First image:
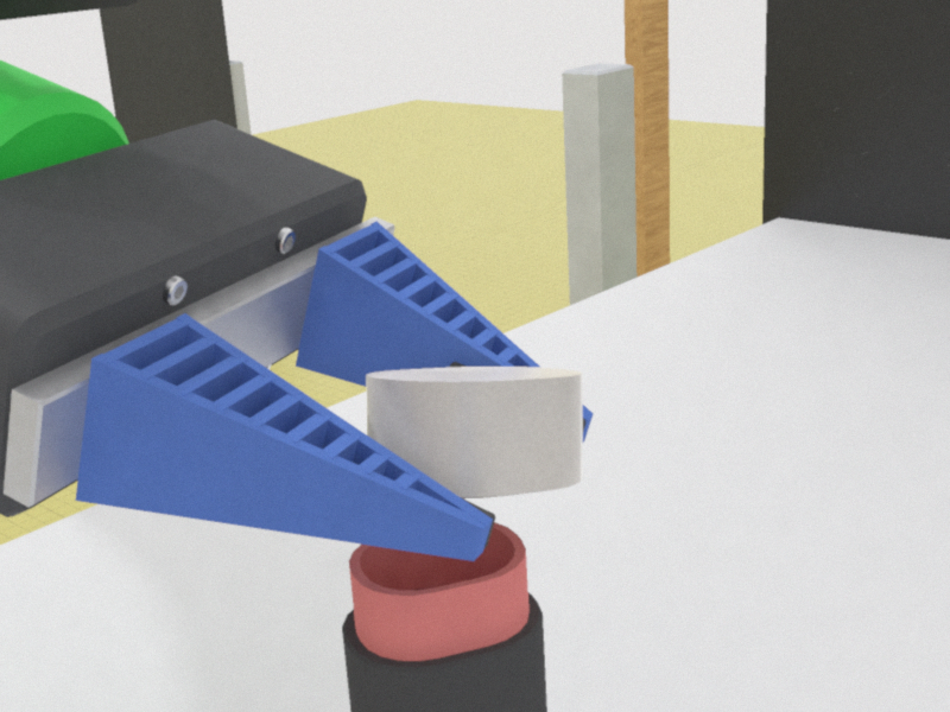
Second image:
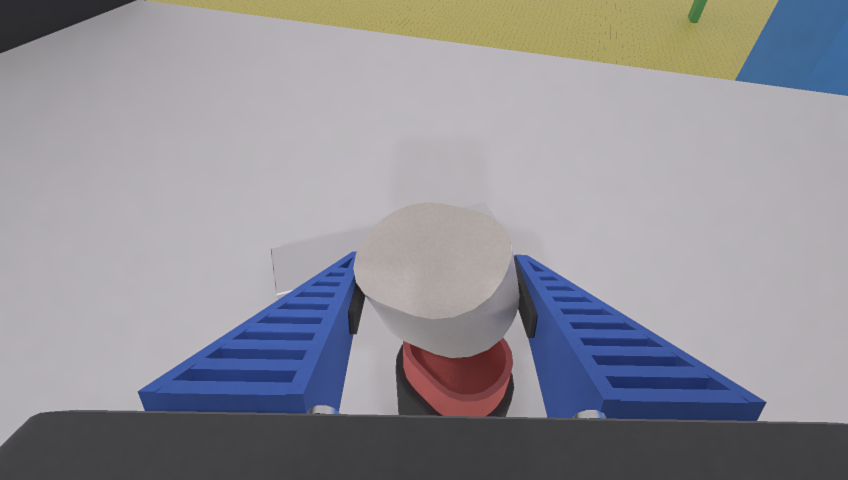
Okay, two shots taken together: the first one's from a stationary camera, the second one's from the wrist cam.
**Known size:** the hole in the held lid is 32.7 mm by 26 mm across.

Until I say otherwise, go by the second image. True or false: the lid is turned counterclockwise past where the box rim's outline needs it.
True

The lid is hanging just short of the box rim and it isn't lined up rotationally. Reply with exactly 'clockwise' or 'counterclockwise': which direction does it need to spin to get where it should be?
clockwise

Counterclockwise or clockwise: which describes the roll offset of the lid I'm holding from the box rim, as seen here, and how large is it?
Counterclockwise, 16°.

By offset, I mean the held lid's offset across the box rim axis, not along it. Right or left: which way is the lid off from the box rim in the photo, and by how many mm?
Left, 4.1 mm

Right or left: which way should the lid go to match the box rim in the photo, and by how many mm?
Right, 4.1 mm

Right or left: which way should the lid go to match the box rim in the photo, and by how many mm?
Right, 4.1 mm

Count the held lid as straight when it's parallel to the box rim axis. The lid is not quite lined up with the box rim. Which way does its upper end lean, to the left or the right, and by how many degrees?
To the left, 15°

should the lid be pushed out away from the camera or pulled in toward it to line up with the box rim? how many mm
pulled in toward the camera, 6.4 mm

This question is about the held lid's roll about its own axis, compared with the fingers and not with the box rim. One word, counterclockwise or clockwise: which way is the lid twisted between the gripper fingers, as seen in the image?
clockwise

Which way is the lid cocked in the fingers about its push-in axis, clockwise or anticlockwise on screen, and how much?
clockwise, 29°

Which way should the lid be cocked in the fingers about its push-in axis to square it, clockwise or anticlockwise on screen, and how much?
anticlockwise, 29°

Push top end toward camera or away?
away

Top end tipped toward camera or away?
toward
